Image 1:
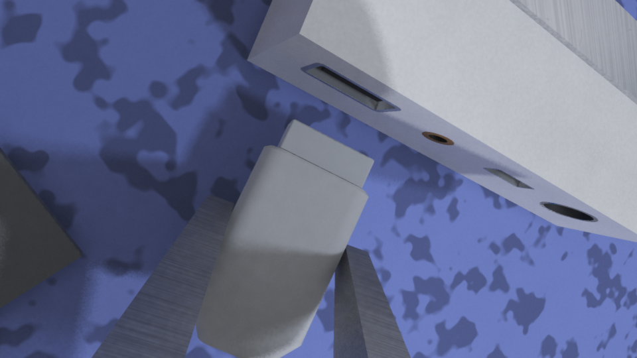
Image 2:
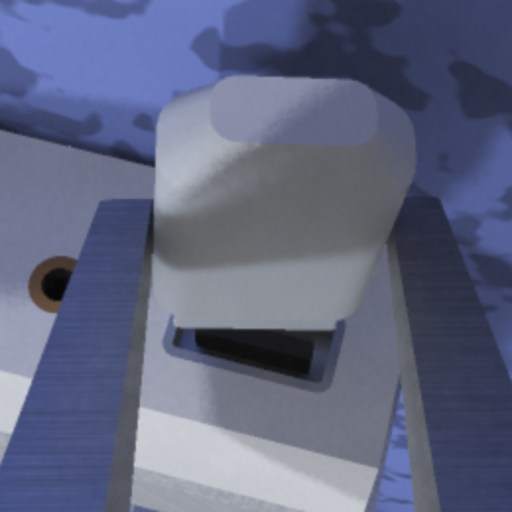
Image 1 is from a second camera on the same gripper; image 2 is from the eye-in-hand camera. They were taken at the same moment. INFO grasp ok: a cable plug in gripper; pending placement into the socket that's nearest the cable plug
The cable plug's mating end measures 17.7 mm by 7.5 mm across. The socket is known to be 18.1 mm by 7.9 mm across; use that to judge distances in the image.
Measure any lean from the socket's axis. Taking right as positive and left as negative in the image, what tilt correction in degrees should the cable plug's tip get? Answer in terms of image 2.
4°
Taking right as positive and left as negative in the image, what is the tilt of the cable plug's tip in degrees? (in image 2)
-4°
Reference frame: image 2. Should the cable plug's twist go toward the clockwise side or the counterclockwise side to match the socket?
clockwise
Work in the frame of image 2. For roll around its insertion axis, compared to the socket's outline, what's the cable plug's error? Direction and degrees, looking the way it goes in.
Counterclockwise 15°
